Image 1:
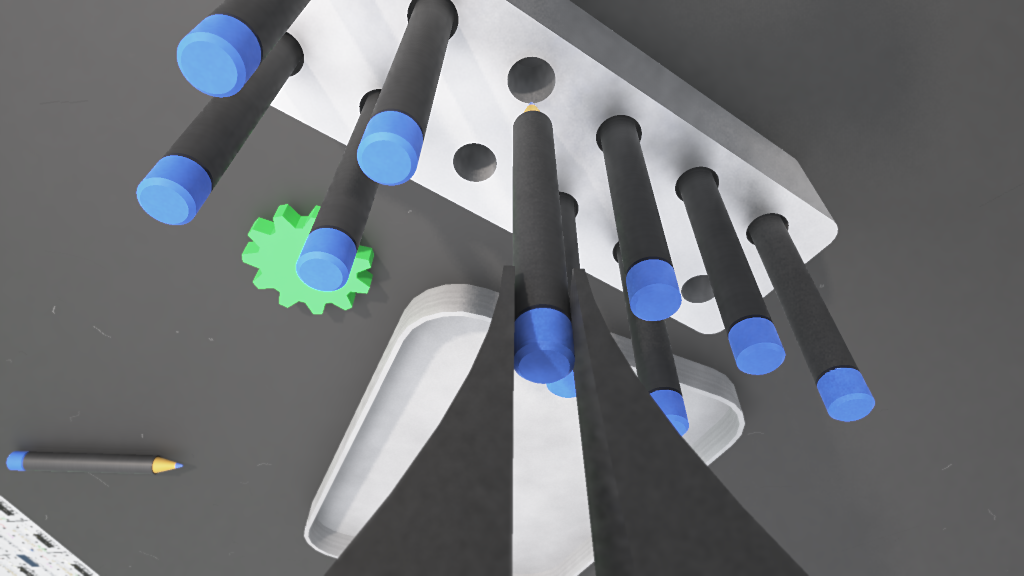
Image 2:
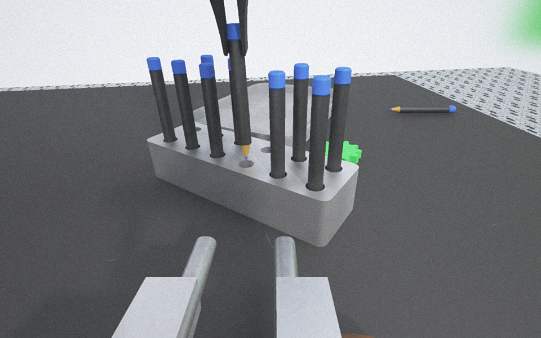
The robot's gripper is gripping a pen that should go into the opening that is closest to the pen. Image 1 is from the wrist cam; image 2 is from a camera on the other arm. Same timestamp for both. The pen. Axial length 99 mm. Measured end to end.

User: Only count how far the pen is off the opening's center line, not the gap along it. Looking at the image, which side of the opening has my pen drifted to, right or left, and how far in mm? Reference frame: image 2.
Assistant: Right, 0.8 mm
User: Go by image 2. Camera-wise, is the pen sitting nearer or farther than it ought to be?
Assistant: farther
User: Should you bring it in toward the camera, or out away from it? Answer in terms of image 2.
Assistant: In toward the camera
